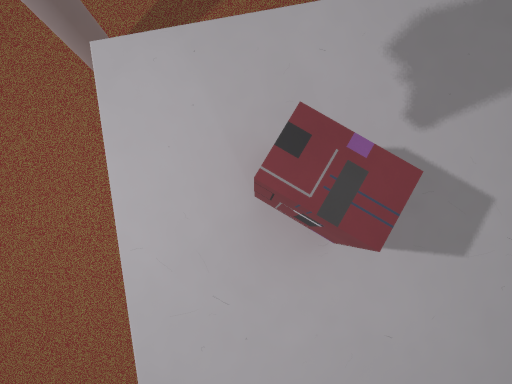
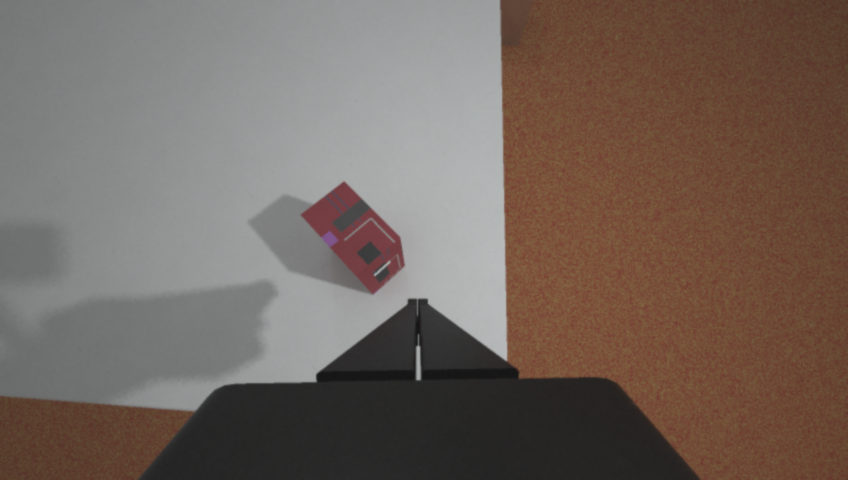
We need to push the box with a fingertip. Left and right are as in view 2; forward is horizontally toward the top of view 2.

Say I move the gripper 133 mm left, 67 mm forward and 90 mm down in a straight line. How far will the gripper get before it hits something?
All the way
